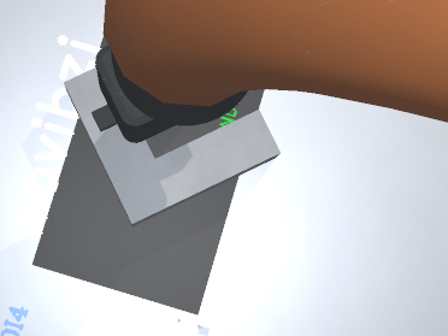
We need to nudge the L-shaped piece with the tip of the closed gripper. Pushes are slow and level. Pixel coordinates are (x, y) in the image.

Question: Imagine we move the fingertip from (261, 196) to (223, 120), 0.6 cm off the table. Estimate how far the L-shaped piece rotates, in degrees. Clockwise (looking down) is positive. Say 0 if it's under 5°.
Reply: -31

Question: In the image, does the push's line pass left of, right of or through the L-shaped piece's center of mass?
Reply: Right of it

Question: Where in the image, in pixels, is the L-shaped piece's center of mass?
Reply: (160, 150)
